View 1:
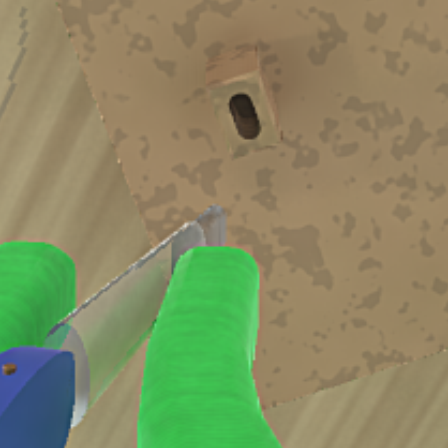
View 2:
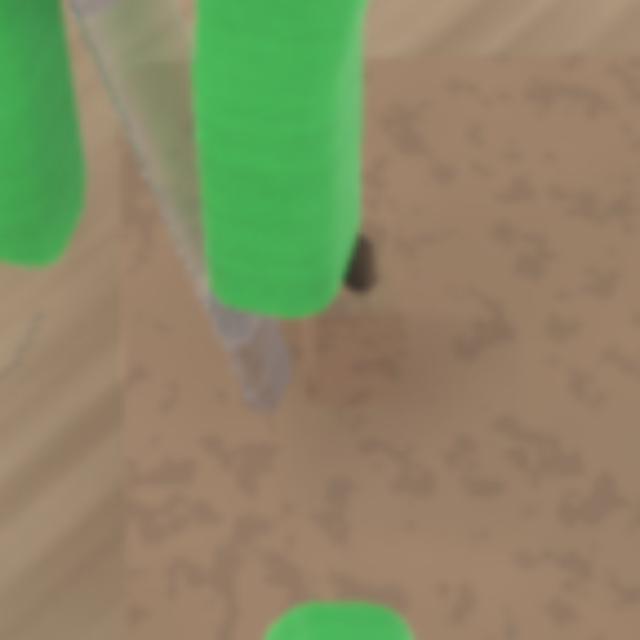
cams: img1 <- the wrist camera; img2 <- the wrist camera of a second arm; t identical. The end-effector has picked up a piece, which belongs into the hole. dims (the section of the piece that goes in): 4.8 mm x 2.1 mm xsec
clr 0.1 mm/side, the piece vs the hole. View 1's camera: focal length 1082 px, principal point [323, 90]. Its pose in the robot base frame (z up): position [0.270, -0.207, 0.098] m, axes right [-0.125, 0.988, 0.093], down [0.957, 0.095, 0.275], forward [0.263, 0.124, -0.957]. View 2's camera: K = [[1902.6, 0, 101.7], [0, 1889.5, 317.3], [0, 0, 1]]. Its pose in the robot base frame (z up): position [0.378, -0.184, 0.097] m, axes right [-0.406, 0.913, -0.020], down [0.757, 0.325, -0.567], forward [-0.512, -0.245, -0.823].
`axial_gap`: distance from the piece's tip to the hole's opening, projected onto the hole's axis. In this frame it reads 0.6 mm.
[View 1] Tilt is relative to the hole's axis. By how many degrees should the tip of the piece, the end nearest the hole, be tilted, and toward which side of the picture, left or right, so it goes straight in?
19° to the left
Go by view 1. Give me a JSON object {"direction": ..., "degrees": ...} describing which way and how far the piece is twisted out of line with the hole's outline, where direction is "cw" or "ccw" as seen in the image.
{"direction": "cw", "degrees": 19}
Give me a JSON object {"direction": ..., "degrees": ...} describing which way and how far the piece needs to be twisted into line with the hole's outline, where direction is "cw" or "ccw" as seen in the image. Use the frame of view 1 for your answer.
{"direction": "ccw", "degrees": 19}
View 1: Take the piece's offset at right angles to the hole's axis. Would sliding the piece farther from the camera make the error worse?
Yes
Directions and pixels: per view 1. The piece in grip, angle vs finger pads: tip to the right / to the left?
Right
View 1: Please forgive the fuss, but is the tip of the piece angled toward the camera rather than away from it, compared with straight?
No
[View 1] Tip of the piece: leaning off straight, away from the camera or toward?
Away
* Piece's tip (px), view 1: [216, 226]
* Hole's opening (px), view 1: [244, 116]
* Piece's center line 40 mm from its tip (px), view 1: [26, 413]
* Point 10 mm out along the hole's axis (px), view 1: [247, 148]
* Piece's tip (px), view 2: [271, 386]
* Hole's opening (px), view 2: [357, 263]
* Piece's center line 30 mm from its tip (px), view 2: [135, 29]
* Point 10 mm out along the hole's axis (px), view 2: [371, 170]
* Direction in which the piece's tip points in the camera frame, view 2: [0.30, 0.67, 0.68]
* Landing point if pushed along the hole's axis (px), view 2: [270, 391]
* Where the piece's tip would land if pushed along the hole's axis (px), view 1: [216, 224]
